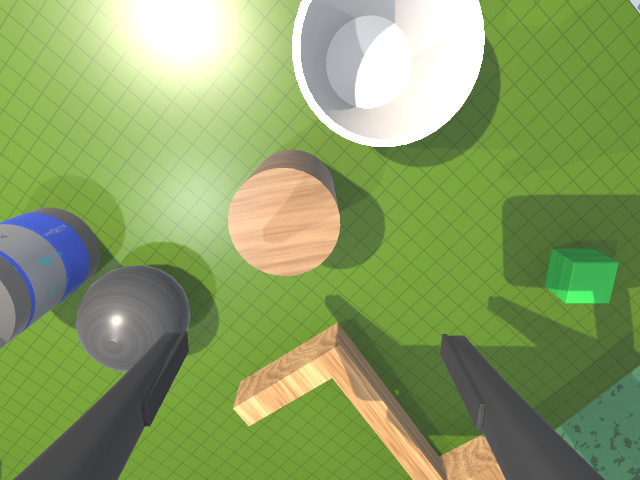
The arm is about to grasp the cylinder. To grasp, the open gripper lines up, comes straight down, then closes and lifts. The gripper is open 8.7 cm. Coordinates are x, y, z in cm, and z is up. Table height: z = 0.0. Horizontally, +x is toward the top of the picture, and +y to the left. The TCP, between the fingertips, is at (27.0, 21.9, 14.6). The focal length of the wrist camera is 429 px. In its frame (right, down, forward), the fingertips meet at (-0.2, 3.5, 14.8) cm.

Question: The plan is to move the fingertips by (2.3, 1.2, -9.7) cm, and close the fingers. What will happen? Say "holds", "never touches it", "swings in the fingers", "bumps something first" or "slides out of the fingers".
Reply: holds

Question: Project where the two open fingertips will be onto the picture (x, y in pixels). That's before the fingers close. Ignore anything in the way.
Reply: (214, 208) and (374, 210)

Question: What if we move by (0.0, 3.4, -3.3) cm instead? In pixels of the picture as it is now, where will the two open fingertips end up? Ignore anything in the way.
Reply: (130, 298) and (338, 301)

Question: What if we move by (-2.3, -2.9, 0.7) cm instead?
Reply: (273, 410) and (524, 412)

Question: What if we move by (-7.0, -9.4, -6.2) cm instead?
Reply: (411, 394) and (573, 395)

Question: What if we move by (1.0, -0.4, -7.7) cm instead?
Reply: (237, 242) and (408, 244)

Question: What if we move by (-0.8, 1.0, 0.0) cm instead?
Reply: (161, 360) and (410, 363)

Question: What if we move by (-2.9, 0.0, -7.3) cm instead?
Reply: (233, 315) and (398, 317)

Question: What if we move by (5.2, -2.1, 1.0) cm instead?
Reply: (234, 199) and (539, 203)
